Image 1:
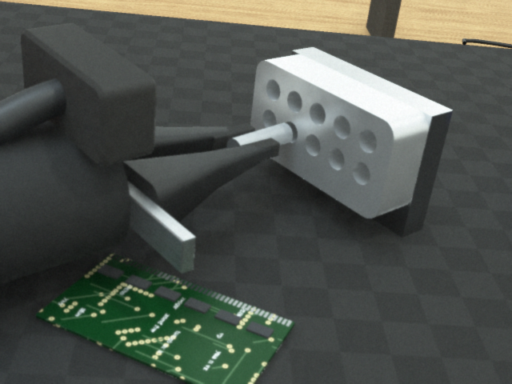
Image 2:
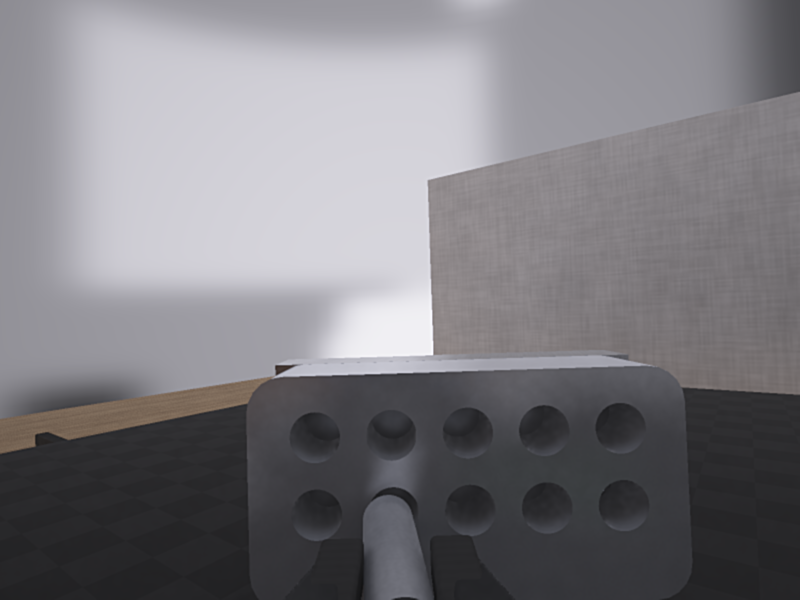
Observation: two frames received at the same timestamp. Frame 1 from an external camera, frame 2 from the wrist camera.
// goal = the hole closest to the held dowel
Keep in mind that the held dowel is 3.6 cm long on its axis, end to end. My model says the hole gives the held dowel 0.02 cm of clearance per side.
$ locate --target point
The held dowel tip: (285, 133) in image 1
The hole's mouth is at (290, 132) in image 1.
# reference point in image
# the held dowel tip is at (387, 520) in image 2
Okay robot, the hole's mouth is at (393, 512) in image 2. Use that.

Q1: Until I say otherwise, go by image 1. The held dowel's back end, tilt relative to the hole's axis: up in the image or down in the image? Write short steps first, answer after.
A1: Leading end at (285, 133)
10 mm back along its center line: (271, 137)
If it were straight, that would be at (270, 136)
The difference has a component of 0.8 px down in the image
At about 1.99 px/mm, that's 0.8 / 1.99 = 0.4 mm
Its back end leans asin(0.4 / 10) = 2° that way, so its leading end points up in the image
=> down
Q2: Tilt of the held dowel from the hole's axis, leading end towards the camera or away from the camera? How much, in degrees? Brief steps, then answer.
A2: Leading end at (285, 133)
10 mm back along its center line: (271, 137)
If it were straight, that would be at (270, 136)
The difference has a component of 0.9 px towards the camera
At about 1.24 px/mm, that's 0.9 / 1.24 = 0.7 mm
Its back end leans asin(0.7 / 10) = 4° that way, so its leading end points away from the camera
=> 4° away
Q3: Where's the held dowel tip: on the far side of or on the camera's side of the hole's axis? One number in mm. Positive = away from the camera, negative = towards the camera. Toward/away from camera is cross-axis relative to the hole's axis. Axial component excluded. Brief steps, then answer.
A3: Image 1: leading end at (285, 133), hole at (290, 132)
Image 2: leading end at (387, 520), hole at (393, 512)
Let g be the gap along the axis, d the offset away from image 1's camera, and s the offset downward in image 1
s ≈ -0.2 mm
In image 1 it looks 2.7 mm out along the axis: 0.76 g + 0.64 d = 2.7
In image 2 it looks -1.2 mm across the axis (right is positive): -0.81 d + 0.58 s = -1.2
Solving: g = 2.4 mm, d = 1.3 mm
=> 1.3
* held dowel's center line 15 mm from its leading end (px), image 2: (392, 557)
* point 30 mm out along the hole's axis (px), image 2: (391, 598)
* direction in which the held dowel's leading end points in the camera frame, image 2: [-0.09, 0.04, 1.00]
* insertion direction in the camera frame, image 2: [0.00, 0.03, 1.00]
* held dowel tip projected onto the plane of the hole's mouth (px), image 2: (388, 515)
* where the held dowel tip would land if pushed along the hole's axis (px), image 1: (288, 132)
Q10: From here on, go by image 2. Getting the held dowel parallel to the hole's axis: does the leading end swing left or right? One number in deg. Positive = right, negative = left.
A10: 5
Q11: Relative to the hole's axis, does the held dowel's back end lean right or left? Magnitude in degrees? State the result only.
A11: 5° right
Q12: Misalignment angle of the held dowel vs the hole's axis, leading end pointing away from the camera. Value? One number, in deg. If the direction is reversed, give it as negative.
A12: 1
